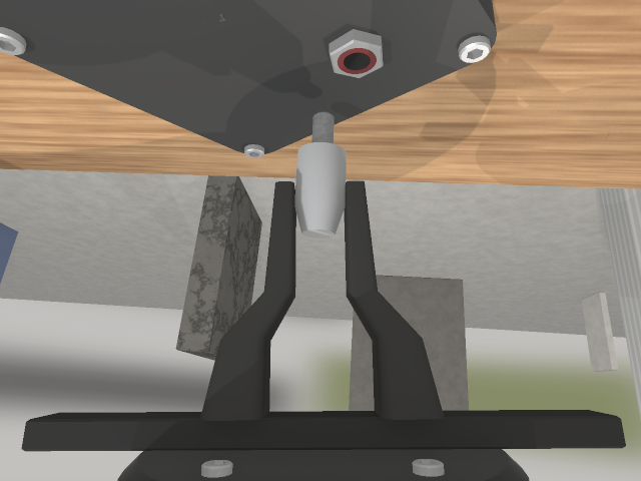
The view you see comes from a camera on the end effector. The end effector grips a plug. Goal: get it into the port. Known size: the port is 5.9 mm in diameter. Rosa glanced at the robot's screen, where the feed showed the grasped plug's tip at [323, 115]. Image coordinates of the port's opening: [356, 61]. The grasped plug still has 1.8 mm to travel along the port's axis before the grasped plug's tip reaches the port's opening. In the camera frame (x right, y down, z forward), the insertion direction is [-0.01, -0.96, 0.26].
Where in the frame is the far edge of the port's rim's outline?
[356, 70]
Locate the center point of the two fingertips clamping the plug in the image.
[319, 190]
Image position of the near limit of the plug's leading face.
[323, 111]
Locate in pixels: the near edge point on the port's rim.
[357, 52]
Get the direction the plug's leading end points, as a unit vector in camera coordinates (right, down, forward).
[0.04, -0.96, 0.26]
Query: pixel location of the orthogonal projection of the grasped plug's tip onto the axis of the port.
[357, 68]
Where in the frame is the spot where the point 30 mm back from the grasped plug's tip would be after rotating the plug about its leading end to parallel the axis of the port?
[325, 225]
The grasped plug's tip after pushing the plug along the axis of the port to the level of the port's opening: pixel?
[323, 109]
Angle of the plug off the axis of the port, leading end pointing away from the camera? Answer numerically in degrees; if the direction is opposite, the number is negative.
0.0
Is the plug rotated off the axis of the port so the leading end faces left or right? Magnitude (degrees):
right, 2.9 degrees
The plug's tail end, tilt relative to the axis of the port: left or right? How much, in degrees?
left, 2.9 degrees
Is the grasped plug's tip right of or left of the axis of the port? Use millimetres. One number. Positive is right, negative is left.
-8
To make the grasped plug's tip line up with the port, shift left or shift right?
right
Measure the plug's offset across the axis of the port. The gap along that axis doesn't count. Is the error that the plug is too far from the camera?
Yes
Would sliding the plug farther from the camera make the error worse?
Yes
